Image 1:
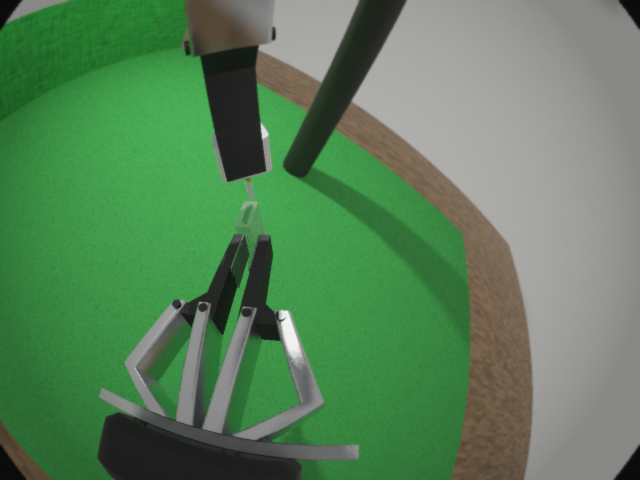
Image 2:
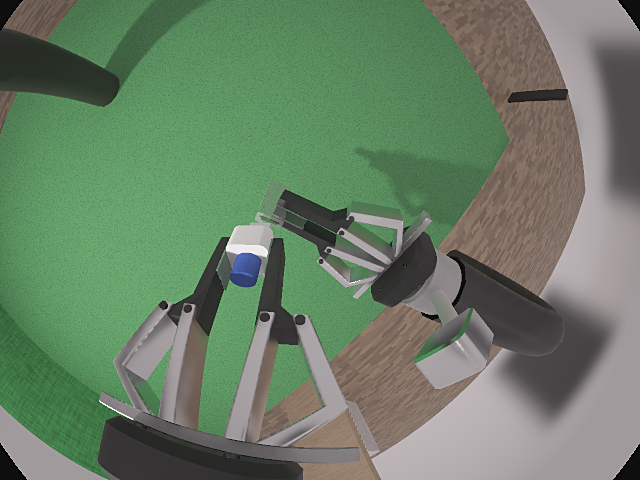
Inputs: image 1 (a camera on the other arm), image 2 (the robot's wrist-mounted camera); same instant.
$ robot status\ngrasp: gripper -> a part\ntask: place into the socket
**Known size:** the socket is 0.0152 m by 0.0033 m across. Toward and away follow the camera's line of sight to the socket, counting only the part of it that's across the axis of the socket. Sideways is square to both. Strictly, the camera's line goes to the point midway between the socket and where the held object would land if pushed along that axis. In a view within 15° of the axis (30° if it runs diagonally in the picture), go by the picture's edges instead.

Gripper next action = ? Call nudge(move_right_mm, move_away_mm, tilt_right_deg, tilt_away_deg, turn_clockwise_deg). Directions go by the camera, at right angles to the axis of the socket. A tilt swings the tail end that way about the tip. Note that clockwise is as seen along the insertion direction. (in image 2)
nudge(5.2, 3.0, 0, 0, 26)
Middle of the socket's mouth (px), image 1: [246, 213]
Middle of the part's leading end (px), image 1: [250, 193]
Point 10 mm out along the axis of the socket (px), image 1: [243, 199]
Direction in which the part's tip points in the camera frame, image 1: [-0.02, 0.66, 0.75]
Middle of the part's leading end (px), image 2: [260, 224]
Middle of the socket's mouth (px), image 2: [269, 221]
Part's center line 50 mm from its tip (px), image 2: [243, 279]
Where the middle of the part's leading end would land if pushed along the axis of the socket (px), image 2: [263, 215]
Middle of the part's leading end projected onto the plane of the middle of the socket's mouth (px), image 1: [253, 207]
